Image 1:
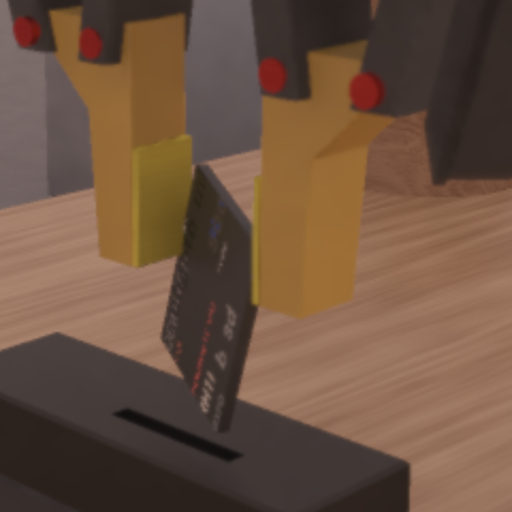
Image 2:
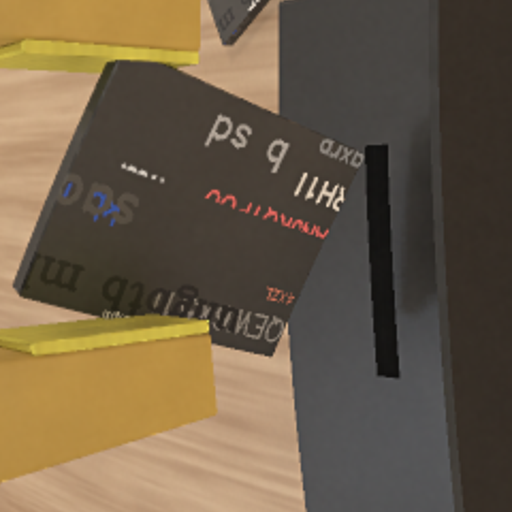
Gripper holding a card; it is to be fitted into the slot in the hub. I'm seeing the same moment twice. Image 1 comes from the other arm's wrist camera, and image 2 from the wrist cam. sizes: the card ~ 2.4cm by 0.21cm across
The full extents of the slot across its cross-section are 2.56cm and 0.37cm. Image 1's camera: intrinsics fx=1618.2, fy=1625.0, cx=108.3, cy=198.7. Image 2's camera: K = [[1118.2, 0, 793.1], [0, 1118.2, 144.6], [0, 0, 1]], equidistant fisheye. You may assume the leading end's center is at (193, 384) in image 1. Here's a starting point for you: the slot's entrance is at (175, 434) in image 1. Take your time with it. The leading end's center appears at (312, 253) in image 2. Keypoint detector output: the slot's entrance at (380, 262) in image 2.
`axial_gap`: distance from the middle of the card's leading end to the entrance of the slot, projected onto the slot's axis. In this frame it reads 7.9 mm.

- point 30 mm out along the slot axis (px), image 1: (176, 247)
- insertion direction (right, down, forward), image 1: [0.01, 0.96, 0.26]
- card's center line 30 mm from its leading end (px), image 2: (81, 175)
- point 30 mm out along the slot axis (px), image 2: (152, 285)
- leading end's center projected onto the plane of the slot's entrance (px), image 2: (365, 248)
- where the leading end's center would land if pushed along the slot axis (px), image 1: (193, 432)
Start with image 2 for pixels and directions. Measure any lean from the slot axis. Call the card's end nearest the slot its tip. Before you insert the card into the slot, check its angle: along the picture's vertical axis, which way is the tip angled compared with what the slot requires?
Down
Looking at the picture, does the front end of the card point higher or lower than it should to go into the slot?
lower
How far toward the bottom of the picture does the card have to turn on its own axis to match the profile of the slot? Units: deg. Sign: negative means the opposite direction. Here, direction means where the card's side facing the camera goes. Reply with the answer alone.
-23
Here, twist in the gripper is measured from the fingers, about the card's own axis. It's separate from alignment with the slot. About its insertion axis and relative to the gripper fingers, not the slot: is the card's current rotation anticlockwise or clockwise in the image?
clockwise
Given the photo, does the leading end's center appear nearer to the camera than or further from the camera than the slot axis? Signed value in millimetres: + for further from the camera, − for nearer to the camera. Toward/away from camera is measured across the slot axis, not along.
2
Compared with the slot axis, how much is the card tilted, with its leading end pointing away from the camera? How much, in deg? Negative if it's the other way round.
4
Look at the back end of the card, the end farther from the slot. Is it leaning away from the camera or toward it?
Toward it
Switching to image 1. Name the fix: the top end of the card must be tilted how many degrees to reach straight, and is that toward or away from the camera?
14 degrees away from the camera
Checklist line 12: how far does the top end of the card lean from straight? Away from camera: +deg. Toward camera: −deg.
-14°
